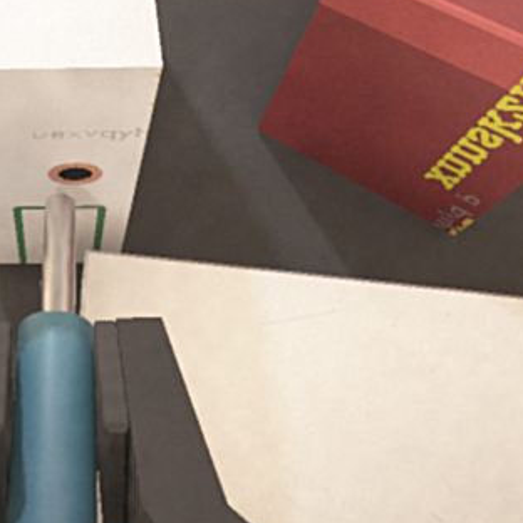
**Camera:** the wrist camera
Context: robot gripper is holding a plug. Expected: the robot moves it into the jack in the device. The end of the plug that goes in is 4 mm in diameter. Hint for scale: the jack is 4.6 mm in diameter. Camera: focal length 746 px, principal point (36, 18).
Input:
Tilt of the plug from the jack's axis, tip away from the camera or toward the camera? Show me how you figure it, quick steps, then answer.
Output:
If it were straight, the plug would be seen about 69° from end-on
It's seen about 53° from end-on
Its back end leans 69 - 53 = 16° toward the camera, so its tip points away from the camera
Answer: Away
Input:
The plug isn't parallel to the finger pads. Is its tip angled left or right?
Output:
Right
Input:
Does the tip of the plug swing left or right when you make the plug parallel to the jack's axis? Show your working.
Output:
Tip at (60, 199)
30 mm back along its center line: (53, 445)
If it were straight, that would be at (66, 466)
The difference has a component of 11.2 px left
At about 9.63 px/mm, that's 11.2 / 9.63 = 1.2 mm
Its back end leans asin(1.2 / 30) = 2° that way, so its tip points right
Answer: Left
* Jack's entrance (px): (75, 174)
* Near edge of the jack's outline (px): (75, 166)
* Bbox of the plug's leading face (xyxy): [50, 193, 71, 206]
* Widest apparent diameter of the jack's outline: 35 px
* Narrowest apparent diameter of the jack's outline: 14 px
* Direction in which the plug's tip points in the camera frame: [0.05, -0.63, 0.78]
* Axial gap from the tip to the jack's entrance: 2.7 mm
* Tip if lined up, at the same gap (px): (75, 193)
